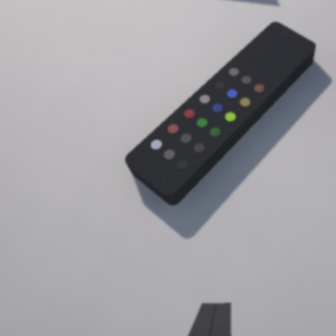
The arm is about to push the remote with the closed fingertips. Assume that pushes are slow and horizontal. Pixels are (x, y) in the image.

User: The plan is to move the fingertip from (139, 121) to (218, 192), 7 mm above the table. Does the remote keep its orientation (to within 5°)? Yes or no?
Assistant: No
